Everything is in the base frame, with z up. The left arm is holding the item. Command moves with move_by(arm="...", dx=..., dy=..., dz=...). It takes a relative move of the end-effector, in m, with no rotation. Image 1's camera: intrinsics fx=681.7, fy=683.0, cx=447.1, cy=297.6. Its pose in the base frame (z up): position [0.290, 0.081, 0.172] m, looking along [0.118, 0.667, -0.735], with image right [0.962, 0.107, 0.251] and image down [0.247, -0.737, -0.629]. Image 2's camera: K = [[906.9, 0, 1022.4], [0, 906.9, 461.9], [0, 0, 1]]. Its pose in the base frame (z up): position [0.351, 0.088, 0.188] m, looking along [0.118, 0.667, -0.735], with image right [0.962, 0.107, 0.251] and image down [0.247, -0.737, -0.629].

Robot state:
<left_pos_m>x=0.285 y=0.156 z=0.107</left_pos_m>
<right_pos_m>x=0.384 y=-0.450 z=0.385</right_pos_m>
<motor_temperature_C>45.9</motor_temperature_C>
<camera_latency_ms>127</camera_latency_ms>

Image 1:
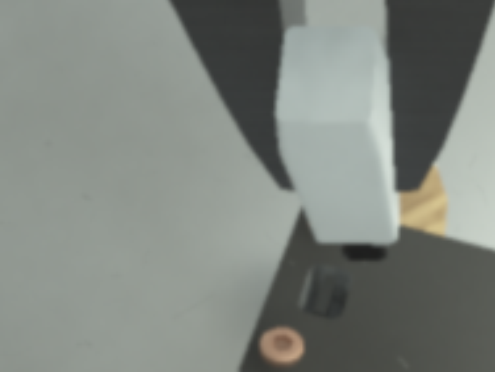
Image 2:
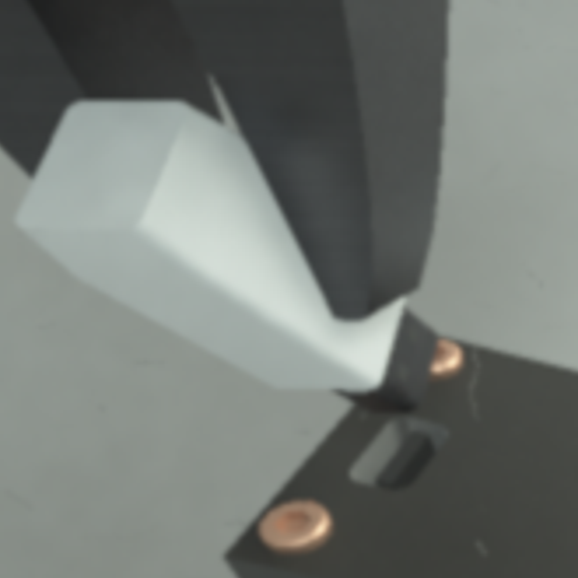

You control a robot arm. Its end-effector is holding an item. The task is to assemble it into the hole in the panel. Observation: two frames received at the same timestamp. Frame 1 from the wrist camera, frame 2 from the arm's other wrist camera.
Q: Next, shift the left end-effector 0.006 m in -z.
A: move_by(arm="left", dx=0.000, dy=0.000, dz=-0.006)
